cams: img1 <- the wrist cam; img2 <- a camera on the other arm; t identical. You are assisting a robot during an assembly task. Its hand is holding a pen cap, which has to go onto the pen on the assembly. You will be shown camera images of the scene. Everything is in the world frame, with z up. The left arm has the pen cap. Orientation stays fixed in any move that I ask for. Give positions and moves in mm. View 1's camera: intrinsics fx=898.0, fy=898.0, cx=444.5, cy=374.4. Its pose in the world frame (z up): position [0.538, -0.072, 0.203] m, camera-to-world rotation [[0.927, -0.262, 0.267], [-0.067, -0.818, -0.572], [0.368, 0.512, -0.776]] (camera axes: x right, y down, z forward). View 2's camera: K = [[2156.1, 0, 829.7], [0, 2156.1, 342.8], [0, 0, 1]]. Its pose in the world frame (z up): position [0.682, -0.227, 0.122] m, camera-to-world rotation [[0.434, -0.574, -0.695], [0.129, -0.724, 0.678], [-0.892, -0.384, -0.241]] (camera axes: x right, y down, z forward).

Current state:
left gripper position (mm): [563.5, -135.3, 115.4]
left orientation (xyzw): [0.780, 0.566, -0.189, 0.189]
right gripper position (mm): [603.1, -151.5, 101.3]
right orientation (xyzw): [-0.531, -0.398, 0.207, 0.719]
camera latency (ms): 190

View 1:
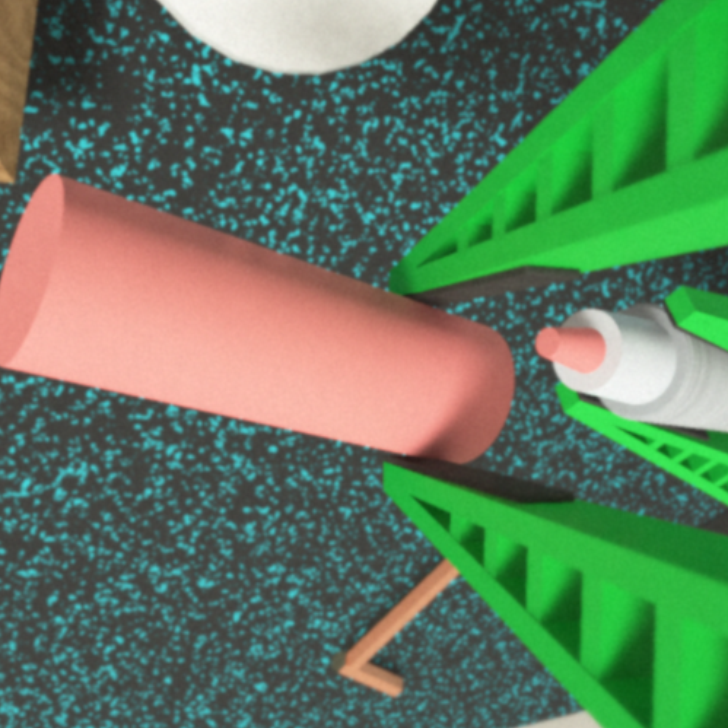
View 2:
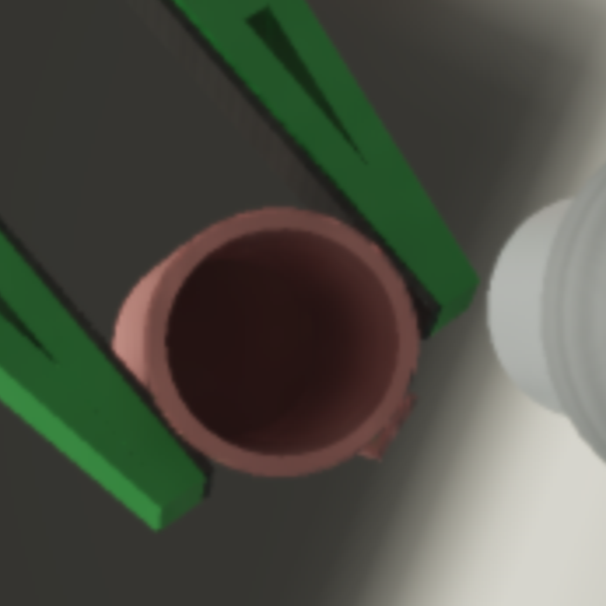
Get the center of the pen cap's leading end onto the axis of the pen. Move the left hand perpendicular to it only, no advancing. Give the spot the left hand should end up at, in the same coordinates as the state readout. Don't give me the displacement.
[565.3, -129.3, 108.5]
